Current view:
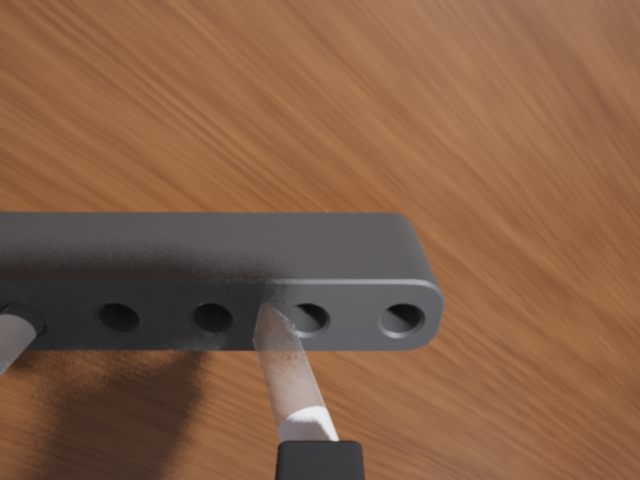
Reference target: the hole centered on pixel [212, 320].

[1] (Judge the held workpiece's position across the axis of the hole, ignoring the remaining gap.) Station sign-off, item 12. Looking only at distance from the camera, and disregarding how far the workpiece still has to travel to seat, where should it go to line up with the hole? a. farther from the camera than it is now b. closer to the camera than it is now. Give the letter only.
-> a
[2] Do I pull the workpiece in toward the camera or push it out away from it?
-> Push it out away from the camera, 14 mm.
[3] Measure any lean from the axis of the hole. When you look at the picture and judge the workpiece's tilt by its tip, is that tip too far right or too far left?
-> The tip is too far left.
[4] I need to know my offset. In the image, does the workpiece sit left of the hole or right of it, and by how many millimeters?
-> Right of it, 14 mm
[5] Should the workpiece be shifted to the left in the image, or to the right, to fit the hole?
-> It should be shifted to the left.
